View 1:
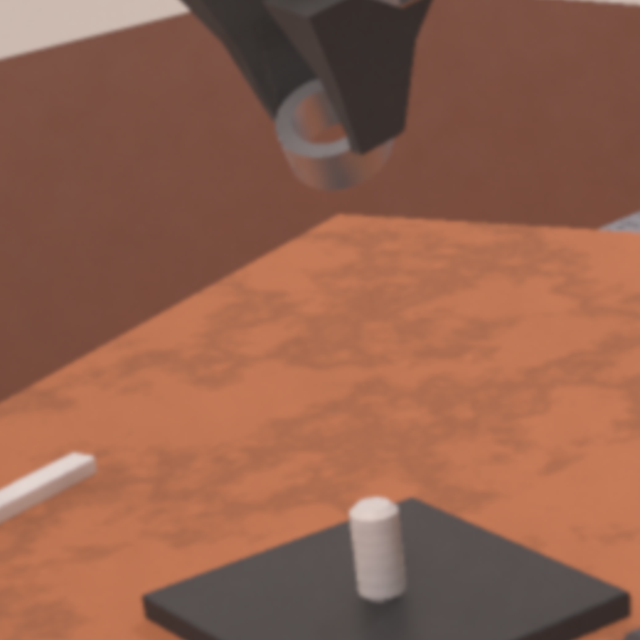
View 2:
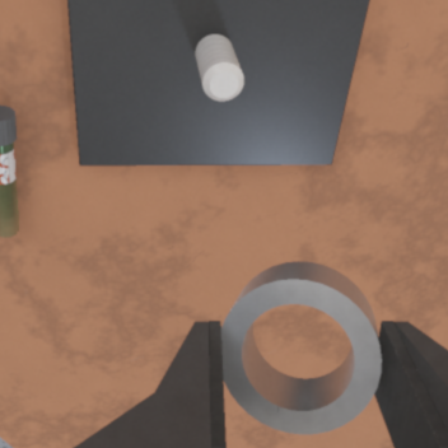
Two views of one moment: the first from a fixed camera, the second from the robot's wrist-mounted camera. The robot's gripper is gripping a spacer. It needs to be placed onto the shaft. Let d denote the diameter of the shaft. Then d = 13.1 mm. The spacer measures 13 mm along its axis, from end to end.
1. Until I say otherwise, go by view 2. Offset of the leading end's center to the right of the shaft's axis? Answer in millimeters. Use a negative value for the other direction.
0
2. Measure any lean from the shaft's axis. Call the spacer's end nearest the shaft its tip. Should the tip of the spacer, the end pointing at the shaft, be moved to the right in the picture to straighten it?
No
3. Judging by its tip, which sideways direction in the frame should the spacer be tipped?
Left
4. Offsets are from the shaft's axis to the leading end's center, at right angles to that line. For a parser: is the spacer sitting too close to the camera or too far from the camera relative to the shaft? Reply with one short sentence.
It is too far from the camera.
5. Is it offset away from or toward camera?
Away
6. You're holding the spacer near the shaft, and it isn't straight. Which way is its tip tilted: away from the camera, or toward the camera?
away
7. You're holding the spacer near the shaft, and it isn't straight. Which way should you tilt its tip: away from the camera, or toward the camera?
toward
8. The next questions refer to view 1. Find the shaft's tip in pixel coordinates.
(372, 504)
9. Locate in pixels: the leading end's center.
(341, 150)
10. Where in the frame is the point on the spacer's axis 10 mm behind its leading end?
(330, 123)
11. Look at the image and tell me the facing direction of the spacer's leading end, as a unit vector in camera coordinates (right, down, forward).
[0.14, 0.50, 0.85]
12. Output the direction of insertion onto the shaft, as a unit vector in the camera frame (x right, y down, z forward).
[0.05, 0.90, 0.42]
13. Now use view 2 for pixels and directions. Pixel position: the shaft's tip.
(224, 85)
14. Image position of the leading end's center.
(302, 331)
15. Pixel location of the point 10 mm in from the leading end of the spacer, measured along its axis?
(298, 352)
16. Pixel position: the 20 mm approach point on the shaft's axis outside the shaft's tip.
(233, 116)
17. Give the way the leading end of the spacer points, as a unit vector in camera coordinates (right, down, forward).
[0.23, -0.14, 0.96]
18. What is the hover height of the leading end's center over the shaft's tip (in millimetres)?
95
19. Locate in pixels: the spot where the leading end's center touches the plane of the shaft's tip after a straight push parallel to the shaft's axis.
(229, 96)
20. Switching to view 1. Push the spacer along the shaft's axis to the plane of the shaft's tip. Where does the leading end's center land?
(381, 498)
